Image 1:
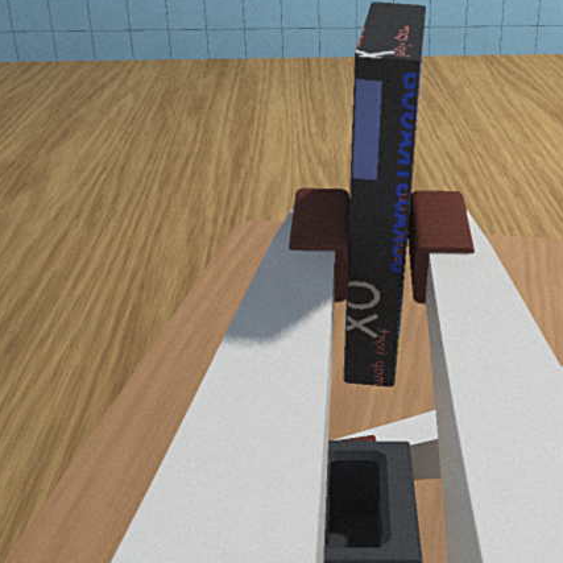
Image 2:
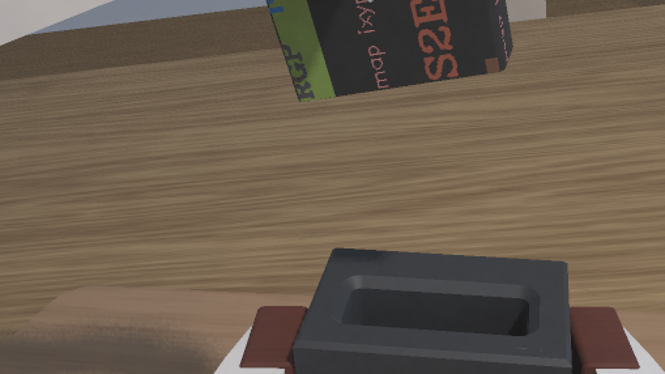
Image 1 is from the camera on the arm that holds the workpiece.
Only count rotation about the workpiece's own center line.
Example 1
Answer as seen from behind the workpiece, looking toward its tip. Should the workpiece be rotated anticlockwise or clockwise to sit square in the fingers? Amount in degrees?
5.6 degrees anticlockwise
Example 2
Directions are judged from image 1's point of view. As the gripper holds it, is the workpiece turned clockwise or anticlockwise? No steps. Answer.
Clockwise
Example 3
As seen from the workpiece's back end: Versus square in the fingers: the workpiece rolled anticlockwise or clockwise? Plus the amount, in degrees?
5.6 degrees clockwise
